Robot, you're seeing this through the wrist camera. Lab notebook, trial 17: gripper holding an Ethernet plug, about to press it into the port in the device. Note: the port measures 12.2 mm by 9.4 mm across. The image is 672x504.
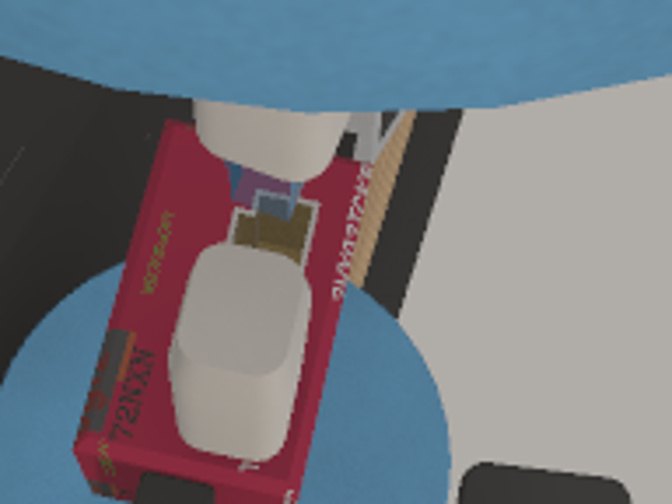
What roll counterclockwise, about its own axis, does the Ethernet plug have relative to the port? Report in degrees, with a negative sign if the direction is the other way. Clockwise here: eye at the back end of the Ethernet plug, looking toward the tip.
-9
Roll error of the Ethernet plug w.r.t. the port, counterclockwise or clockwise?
clockwise
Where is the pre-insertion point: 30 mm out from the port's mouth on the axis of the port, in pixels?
(286,127)
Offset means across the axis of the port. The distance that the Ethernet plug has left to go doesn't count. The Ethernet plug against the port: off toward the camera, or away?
toward the camera
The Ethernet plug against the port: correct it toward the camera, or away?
away
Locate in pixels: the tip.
(279,166)
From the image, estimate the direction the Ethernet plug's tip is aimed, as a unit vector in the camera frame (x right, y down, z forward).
[-0.04, 0.27, 0.96]
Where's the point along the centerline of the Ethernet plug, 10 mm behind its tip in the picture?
(280,122)
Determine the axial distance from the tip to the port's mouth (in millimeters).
29.4 mm
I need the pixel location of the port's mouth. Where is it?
(277,241)
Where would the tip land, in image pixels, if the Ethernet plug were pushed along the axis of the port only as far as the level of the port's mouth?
(271,272)
